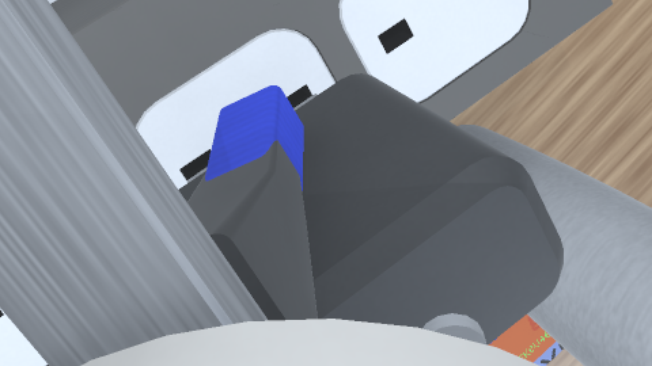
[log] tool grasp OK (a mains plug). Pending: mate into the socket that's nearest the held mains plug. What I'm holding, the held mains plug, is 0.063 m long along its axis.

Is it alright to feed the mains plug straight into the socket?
Yes. It's lined up and straight, so push it straight in.
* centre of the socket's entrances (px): (249, 135)
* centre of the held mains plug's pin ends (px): (256, 143)
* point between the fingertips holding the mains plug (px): (311, 199)
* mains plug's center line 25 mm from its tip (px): (301, 196)
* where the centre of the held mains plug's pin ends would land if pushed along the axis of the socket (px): (249, 135)
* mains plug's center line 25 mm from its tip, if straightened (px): (301, 196)
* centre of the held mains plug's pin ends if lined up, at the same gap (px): (257, 143)
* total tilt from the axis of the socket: 0°
